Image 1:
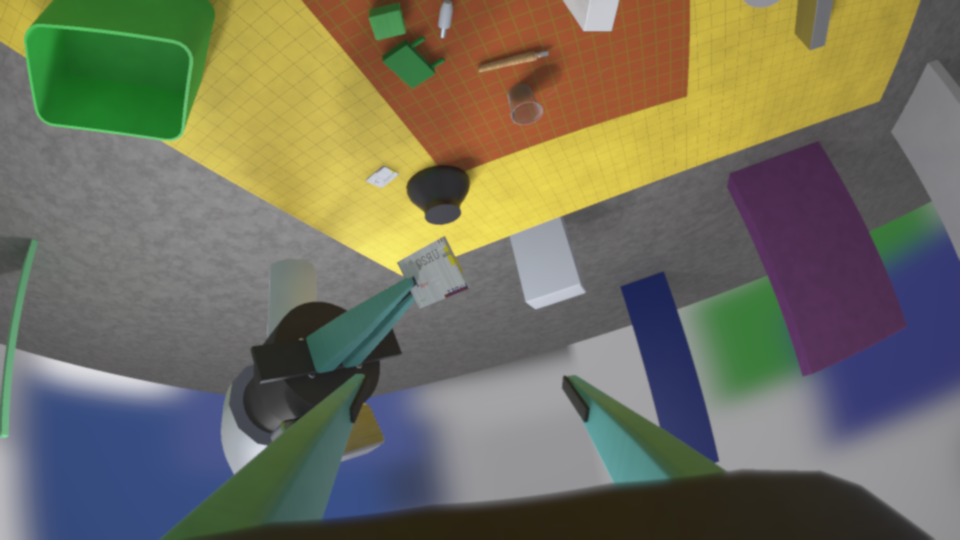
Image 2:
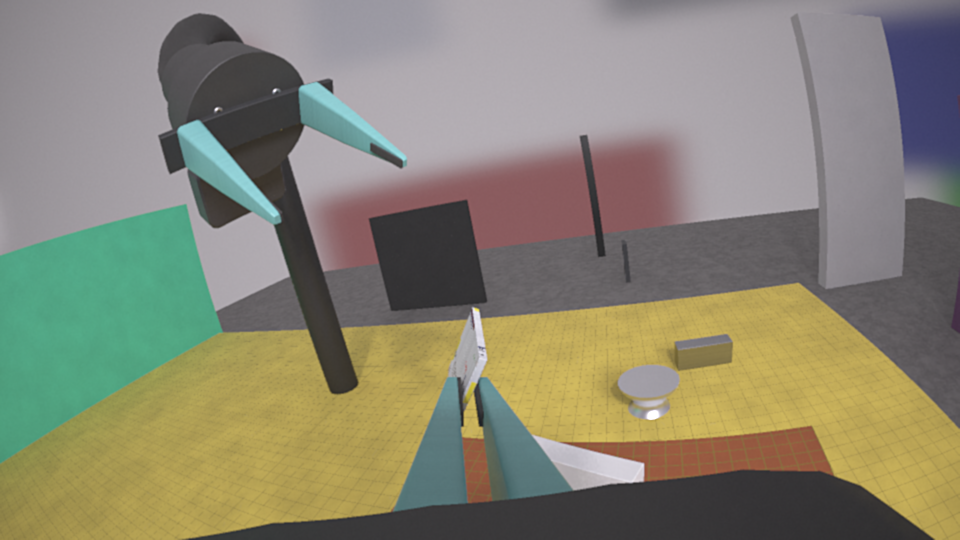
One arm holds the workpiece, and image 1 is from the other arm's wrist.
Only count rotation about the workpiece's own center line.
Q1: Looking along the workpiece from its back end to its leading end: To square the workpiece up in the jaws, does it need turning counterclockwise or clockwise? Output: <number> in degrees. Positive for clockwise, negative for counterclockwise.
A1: -18
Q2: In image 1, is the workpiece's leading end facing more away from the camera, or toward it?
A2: toward
